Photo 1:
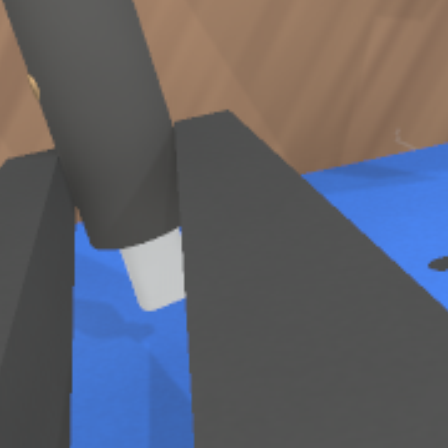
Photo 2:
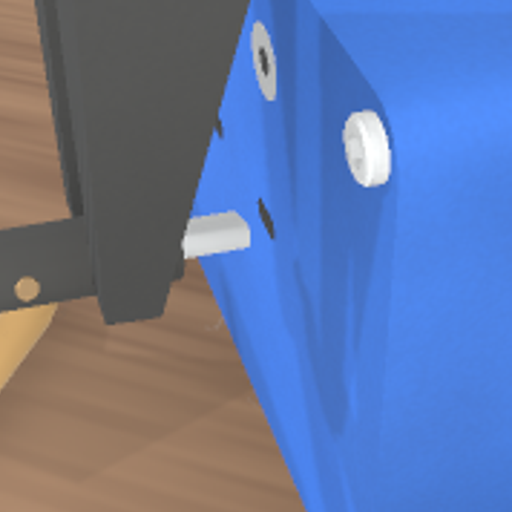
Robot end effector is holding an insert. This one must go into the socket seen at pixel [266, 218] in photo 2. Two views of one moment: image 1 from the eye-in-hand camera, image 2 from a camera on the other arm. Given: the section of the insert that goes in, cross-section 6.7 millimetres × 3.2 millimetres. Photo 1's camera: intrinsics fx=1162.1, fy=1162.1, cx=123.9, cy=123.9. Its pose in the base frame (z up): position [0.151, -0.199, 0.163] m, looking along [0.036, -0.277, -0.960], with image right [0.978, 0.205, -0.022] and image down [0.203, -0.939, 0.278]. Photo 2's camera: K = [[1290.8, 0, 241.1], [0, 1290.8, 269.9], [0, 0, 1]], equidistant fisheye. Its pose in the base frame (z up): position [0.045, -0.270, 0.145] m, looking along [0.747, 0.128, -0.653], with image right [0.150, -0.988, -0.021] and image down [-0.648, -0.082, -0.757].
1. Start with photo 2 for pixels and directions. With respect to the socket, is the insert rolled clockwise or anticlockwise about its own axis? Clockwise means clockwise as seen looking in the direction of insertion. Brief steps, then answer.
Across its leading end, its midline runs from (241, 216) to (241, 241)
Matched to the socket, that would run from (242, 218) to (240, 239)
So it's rolled about 15° anticlockwise
Answer: anticlockwise

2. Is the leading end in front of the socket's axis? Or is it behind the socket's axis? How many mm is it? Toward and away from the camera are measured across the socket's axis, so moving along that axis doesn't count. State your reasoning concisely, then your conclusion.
Photo 2: leading end at (241, 229), socket at (266, 218)
Photo 1: leading end at (169, 296), socket at (251, 303)
Let g be the gap along the axis, d the offset away from photo 2's camera, and s the offset downward in photo 2
s ≈ 0.6 mm
In photo 2 it looks 3.2 mm out along the axis: 0.97 g + 0.23 d = 3.2
In photo 1 it looks -8.4 mm across the axis (right is positive): 0.78 d - 0.63 s = -8.4
Solving: g = 5.7 mm, d = -10.3 mm
Answer: 10.3 mm in front

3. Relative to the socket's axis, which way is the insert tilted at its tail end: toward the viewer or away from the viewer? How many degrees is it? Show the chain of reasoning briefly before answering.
If it were straight, the insert would be seen about 78° from end-on
It's seen about 71° from end-on
Its tail end leans 78 - 71 = 7° toward the viewer, so its leading end points away from the viewer
Answer: 7° toward

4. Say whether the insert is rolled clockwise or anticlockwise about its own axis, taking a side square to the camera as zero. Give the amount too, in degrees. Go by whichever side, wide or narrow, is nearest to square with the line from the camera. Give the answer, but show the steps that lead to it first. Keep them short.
Across its leading end, its midline runs from (241, 216) to (241, 241)
Square to the camera, that would run from (239, 216) to (243, 241)
So it's rolled about 24° clockwise
Answer: 24° clockwise

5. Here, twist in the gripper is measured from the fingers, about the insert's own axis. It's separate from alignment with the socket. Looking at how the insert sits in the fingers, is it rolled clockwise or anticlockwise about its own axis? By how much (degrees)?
15° anticlockwise

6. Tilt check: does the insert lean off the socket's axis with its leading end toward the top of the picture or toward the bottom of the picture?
down

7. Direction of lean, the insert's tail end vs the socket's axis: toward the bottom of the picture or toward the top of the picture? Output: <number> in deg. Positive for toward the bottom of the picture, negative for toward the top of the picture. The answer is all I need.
-2
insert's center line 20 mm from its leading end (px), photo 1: (113, 132)
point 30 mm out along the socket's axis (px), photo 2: (37, 265)
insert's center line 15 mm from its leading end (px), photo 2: (121, 249)
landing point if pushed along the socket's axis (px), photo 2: (286, 219)
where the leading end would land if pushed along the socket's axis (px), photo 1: (180, 343)
